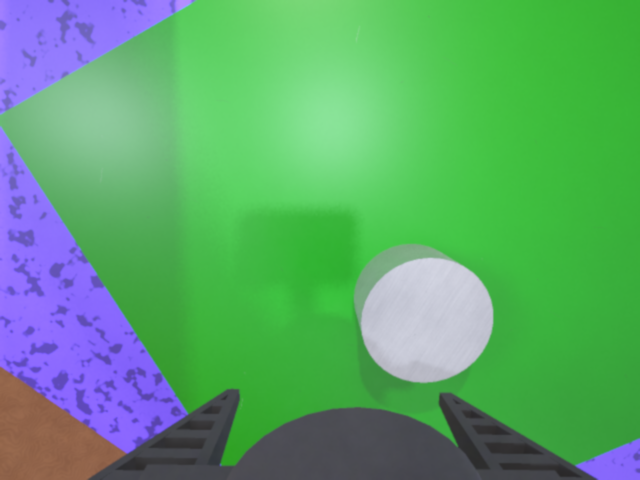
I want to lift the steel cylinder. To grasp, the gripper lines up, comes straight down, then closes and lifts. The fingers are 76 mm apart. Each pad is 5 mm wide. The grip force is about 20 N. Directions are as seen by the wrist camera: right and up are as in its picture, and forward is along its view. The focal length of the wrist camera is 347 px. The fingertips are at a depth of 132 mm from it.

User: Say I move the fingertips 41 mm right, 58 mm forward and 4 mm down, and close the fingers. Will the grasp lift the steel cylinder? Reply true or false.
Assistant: false
